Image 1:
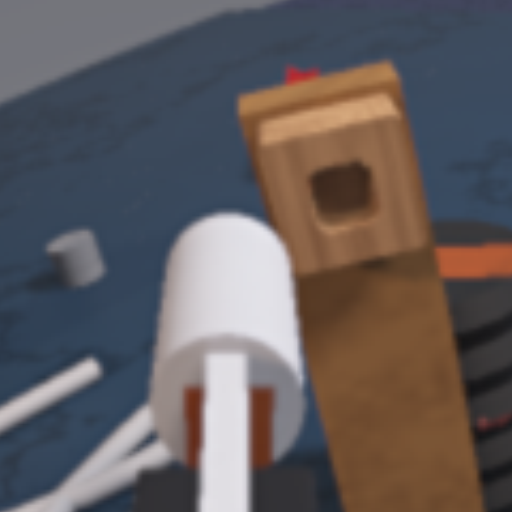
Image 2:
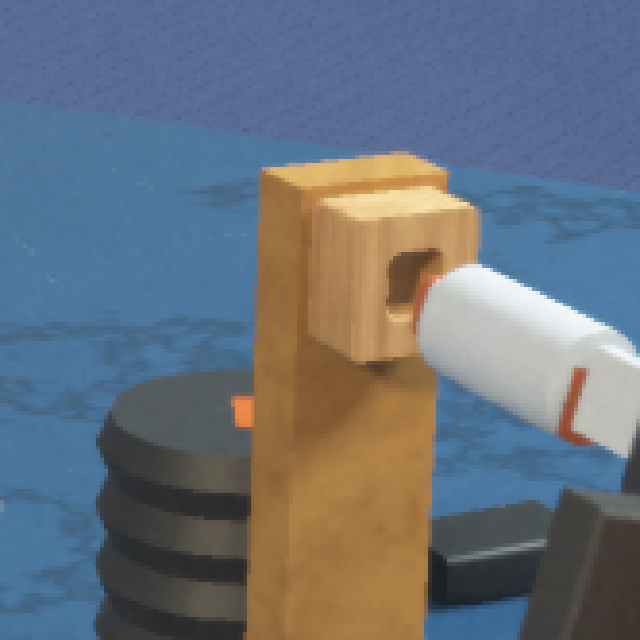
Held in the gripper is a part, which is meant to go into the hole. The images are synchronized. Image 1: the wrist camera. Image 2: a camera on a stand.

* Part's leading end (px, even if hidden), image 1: [228, 255]
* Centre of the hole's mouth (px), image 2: [415, 284]
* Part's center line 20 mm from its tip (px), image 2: [539, 360]
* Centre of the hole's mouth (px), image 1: [344, 196]
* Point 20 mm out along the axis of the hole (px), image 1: [361, 259]
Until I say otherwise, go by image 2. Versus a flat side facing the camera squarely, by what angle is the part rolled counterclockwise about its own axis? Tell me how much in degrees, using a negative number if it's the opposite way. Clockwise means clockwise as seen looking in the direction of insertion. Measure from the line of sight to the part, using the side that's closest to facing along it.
14
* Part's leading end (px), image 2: [438, 308]
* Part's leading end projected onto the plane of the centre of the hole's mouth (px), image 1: [229, 179]
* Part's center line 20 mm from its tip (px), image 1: [227, 347]
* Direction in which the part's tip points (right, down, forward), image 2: [-0.49, -0.32, 0.81]
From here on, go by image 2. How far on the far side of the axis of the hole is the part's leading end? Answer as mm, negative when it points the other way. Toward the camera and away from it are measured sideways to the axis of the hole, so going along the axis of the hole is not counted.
-13.8
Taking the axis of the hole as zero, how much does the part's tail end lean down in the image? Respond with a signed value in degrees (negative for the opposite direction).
0
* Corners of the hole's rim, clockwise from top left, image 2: [389, 256], [445, 249], [441, 312], [386, 319]
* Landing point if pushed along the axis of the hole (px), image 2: [325, 251]
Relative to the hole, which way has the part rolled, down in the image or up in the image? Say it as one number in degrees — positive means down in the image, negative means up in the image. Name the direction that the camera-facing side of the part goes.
-15
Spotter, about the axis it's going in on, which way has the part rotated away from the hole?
Clockwise
